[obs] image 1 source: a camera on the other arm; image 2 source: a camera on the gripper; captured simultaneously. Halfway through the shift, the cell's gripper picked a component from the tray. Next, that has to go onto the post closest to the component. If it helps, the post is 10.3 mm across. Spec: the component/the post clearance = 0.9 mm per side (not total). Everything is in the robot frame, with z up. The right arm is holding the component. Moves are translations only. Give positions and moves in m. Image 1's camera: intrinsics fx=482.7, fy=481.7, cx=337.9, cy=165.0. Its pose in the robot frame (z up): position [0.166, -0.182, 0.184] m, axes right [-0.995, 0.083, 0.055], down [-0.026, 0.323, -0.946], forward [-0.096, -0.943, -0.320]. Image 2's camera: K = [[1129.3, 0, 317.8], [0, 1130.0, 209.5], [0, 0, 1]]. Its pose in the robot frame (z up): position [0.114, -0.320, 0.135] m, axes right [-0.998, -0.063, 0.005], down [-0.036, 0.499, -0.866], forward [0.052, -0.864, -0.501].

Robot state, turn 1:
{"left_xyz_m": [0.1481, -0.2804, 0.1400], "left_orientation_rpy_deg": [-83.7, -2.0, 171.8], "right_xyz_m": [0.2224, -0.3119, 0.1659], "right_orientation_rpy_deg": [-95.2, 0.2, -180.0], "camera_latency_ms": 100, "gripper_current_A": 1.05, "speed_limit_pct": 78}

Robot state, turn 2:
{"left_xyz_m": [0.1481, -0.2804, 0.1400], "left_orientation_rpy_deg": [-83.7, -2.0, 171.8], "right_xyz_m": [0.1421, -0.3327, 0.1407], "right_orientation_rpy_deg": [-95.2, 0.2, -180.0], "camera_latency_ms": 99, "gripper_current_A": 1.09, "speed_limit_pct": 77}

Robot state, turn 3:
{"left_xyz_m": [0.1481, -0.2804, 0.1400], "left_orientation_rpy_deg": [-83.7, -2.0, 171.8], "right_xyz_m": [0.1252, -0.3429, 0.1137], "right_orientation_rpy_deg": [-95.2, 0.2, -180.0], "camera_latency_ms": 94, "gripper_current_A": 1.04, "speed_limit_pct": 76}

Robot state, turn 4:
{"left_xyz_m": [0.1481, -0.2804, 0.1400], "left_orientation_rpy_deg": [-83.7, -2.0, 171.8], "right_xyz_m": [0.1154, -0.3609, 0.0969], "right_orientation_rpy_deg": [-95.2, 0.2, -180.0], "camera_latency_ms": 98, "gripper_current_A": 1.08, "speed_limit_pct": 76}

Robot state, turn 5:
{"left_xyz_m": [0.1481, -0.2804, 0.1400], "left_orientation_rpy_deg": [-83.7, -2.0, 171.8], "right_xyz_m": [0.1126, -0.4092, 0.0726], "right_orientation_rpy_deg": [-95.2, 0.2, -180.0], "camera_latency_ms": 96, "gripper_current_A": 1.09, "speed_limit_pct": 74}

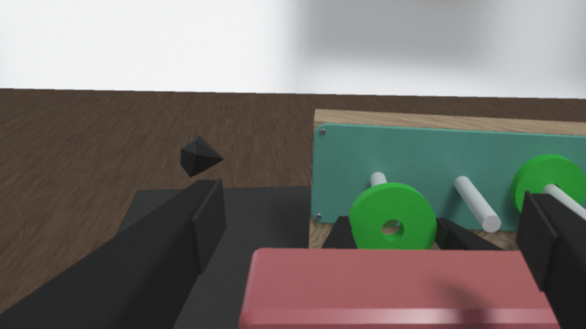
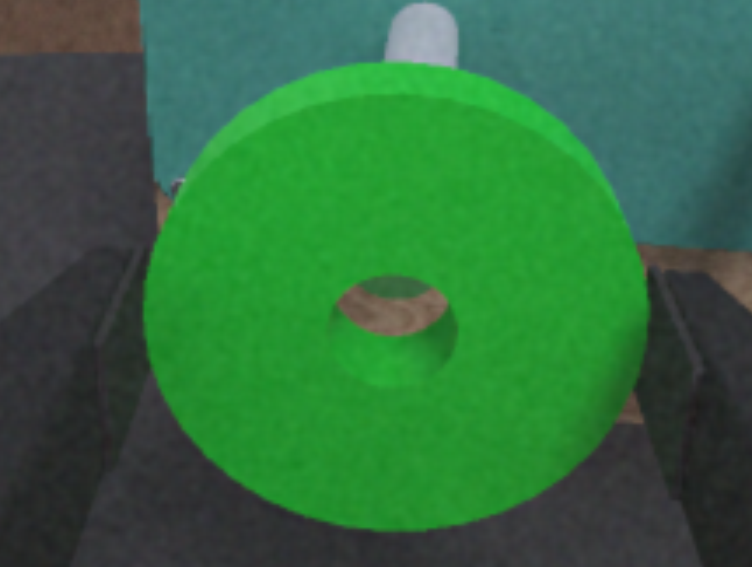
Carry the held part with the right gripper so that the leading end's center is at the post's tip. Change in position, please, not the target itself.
[-0.0001, -0.0027, 0.0013]
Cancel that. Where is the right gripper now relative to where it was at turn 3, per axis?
[-0.0126, -0.0663, -0.0411]
